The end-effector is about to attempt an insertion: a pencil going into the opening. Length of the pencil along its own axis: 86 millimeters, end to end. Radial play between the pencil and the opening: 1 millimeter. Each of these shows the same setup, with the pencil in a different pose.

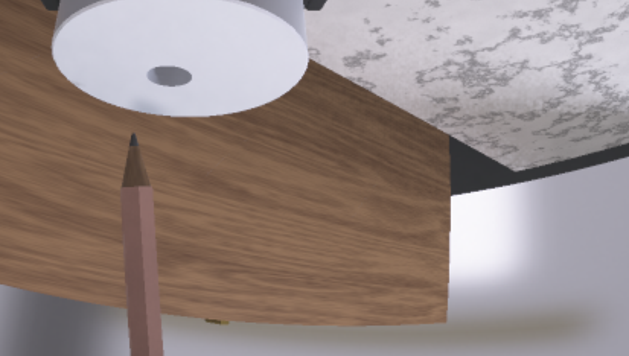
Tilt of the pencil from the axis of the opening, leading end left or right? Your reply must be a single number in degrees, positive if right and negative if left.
-7.1
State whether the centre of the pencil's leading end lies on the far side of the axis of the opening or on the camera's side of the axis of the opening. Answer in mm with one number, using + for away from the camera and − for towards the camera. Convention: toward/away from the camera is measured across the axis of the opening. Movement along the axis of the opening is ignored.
12.1
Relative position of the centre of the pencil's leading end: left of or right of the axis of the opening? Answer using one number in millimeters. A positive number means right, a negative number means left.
-7.1
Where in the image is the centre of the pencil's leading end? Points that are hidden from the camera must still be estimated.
[133, 133]

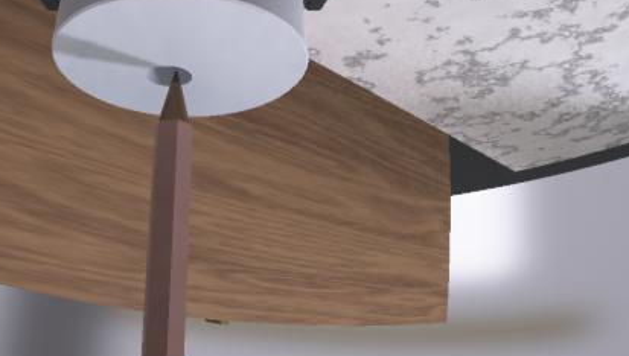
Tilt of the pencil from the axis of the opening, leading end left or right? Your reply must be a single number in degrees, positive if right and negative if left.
-0.2
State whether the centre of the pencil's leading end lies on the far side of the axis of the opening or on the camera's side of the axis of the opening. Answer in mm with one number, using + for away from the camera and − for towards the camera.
-2.6
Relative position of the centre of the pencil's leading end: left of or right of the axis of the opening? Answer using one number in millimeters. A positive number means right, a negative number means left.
1.5
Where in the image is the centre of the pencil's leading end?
[176, 72]

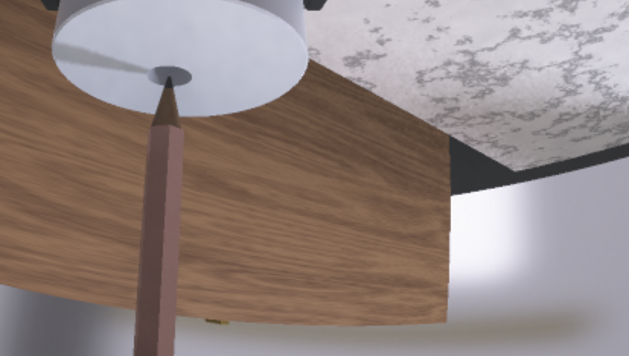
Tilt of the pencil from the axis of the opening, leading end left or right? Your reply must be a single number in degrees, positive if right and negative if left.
0.0
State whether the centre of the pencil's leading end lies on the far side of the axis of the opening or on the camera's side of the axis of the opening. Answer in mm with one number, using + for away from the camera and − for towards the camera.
0.0
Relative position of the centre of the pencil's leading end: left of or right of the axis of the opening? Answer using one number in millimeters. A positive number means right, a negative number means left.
0.0
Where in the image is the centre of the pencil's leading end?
[169, 77]

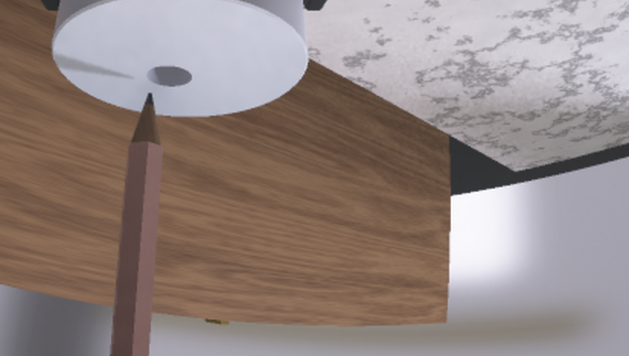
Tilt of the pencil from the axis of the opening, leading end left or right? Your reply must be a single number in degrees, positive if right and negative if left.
0.6
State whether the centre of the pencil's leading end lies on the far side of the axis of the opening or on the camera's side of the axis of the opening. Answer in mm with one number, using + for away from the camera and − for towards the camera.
3.3
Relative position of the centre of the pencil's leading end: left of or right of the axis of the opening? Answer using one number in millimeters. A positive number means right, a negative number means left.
-4.0
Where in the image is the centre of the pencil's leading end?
[150, 93]

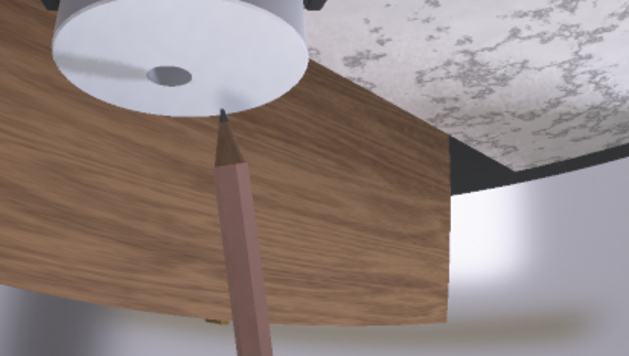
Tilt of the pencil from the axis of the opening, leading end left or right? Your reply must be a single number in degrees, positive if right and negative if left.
-9.3
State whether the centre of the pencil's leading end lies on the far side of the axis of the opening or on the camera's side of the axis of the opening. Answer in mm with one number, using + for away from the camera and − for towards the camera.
4.9
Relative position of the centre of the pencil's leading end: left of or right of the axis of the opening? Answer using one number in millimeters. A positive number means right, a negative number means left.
11.9
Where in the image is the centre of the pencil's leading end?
[222, 108]

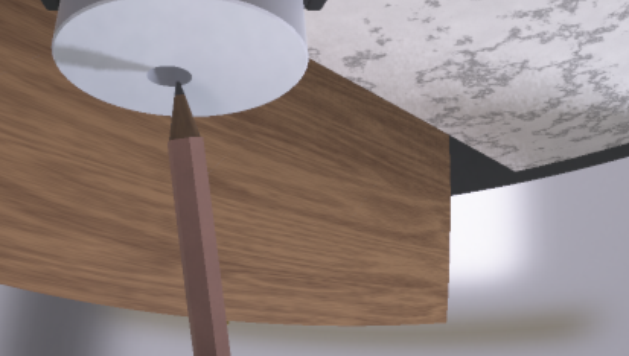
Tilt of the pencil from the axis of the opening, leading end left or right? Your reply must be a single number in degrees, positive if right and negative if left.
-9.7
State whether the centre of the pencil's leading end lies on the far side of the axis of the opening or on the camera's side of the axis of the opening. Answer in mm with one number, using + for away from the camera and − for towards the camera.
-1.4
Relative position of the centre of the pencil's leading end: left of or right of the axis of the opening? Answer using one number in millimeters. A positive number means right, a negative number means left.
1.9
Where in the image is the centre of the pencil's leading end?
[177, 81]

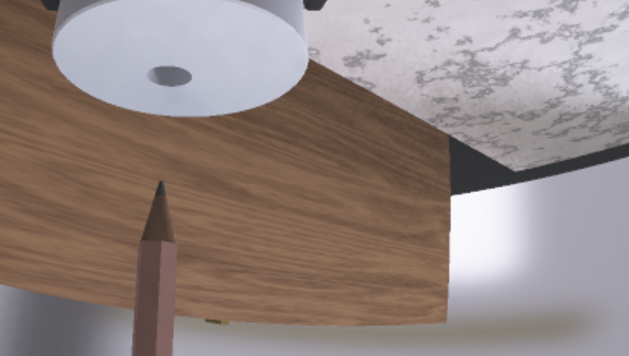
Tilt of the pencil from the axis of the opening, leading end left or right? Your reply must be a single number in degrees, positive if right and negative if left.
-0.1
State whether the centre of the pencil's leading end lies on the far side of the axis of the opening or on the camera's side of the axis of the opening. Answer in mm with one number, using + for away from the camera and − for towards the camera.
-0.4
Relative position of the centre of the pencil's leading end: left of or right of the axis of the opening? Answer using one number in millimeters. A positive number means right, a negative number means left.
-0.4
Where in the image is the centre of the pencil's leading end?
[161, 181]

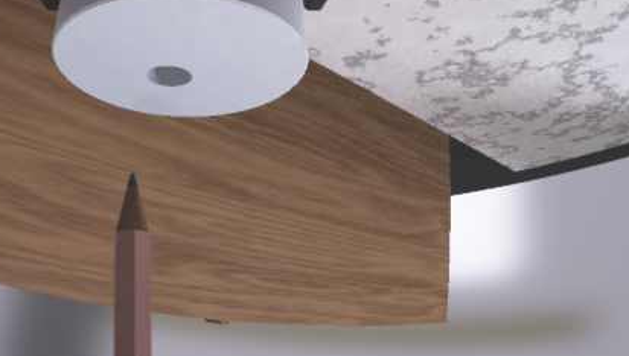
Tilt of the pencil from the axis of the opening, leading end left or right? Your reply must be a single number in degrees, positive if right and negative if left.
-3.6
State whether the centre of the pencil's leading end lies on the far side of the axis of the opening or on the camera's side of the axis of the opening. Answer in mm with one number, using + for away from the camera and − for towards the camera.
4.8
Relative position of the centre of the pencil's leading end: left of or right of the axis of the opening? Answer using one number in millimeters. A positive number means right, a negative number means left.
-6.4
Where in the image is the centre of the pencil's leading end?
[132, 173]
